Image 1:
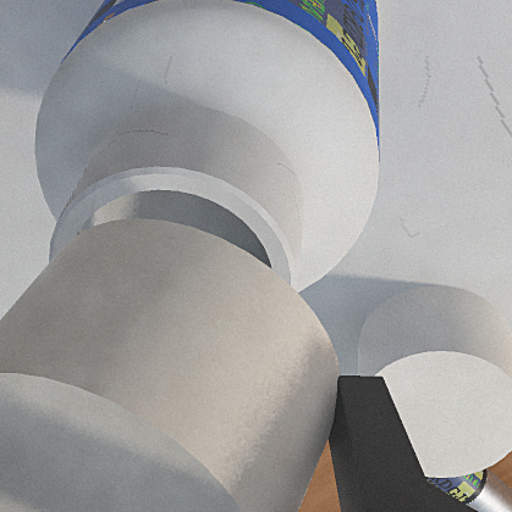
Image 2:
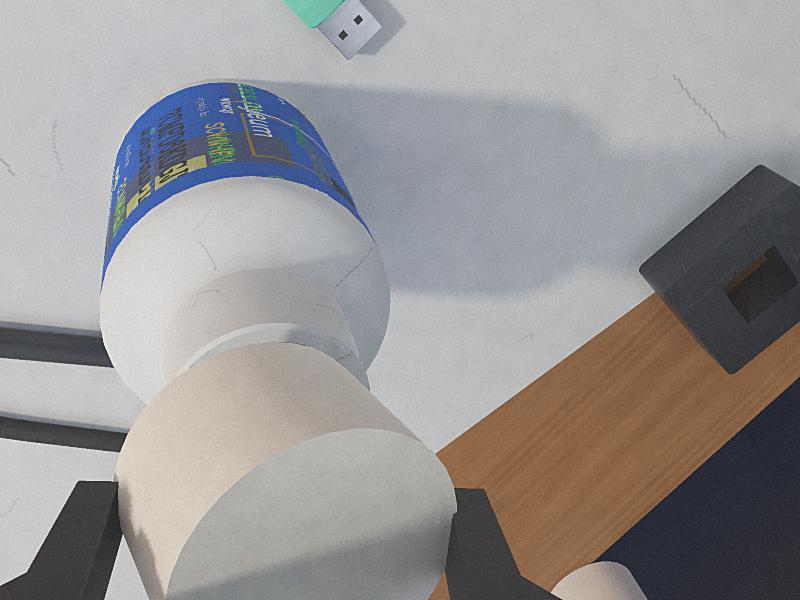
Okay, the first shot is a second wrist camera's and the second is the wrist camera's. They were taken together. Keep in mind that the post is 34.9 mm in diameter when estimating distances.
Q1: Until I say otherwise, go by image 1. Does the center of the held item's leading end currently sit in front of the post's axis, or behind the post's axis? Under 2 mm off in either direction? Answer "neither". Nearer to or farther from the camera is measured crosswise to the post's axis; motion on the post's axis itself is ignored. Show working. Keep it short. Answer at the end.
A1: Image 1: leading end at x=188, y=348, post at x=171, y=278
Image 2: leading end at x=250, y=463, post at x=270, y=412
Let g be the gap along the axis, d the offset away from image 1's camera, and s the offset to the right in image 1
s ≈ 4.8 mm
In image 1 it looks 7.9 mm out along the axis: 0.6 g + 0.8 d - 0.02 s = 7.9
In image 2 it looks 6.9 mm out along the axis: 0.62 g - 0.74 d - 0.26 s = 6.9
Solving: g = 13.2 mm, d = 0.1 mm
=> neither

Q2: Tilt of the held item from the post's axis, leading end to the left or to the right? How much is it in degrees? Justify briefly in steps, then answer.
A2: Leading end at x=188, y=348
20 mm back along its center line: x=114, y=470
If it were straight, that would be at x=159, y=466
The difference has a component of 42.0 px to the left
At about 9.03 px/mm, that's 42.0 / 9.03 = 4.7 mm
Its back end leans asin(4.7 / 20) = 14° that way, so its leading end points to the right
=> right, 14°

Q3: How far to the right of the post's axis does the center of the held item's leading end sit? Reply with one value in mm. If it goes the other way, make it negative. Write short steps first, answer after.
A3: Leading end at x=188, y=348, post at x=171, y=278
Gap along the axis ≈ 13.2 mm
Pushed straight on, it lands at x=204, y=287
Its miss has a component of 34.4 px to the right
Scale that way ≈ 7.21 px/mm
Offset = 34.4 / 7.21 = 4.8 mm
=> 4.8

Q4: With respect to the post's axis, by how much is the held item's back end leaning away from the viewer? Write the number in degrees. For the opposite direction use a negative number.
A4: 10
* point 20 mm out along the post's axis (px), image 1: x=141, y=374
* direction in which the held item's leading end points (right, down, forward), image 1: [0.35, -0.52, 0.78]
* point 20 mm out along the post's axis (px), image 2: x=287, y=494
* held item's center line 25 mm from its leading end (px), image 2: x=319, y=563
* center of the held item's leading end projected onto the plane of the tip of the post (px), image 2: x=242, y=411

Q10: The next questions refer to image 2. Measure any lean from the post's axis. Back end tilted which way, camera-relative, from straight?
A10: Toward the camera.

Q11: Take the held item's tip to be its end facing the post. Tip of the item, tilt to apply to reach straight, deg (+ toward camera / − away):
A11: 5°

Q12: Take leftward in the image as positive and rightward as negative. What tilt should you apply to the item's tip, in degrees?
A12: -16°
